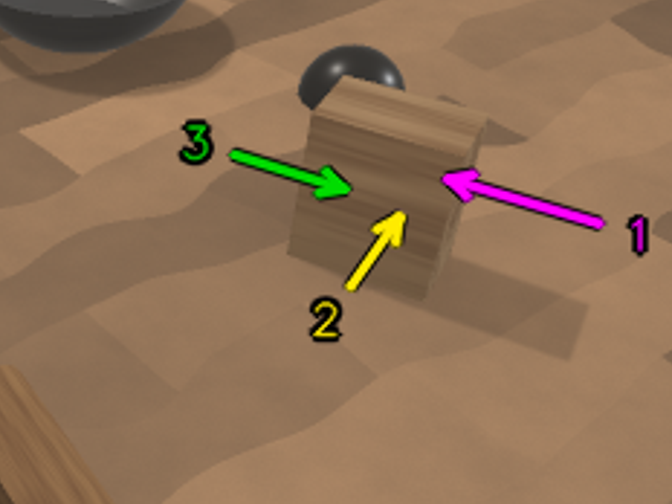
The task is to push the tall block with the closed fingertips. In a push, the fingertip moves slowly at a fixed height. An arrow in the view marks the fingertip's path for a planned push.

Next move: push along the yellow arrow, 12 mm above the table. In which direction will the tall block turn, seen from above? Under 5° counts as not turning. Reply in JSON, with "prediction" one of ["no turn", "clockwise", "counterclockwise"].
{"prediction": "counterclockwise"}
